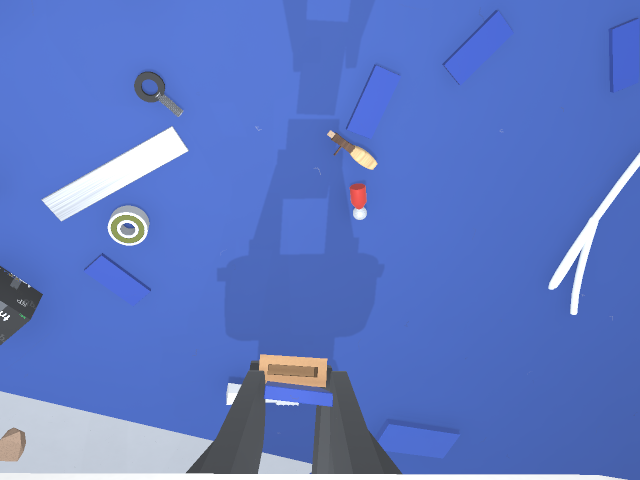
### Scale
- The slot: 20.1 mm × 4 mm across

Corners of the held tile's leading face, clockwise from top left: (267, 380), (319, 387), (318, 397), (265, 391)

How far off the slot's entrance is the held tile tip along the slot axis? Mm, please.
Hard to tell from nearly end-on: probably 0 to 15 mm. A side view would settle it.
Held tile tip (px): (292, 389)
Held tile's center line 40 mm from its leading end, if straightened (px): (297, 394)

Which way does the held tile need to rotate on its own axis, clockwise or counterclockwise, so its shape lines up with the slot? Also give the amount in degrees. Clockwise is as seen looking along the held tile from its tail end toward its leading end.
Counterclockwise, 3 degrees
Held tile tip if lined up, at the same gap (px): (294, 370)

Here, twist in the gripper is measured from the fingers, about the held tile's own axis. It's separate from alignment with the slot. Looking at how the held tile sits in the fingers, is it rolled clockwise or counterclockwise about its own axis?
Clockwise
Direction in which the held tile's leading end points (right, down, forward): [-0.07, 0.24, 0.97]
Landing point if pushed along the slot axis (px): (291, 387)

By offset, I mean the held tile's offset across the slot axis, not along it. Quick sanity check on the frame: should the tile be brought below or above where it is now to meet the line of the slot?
Above

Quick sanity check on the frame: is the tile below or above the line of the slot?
Below
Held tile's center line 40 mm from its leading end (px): (297, 394)
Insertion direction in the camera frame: [-0.07, 0.24, 0.97]
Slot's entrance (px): (292, 370)
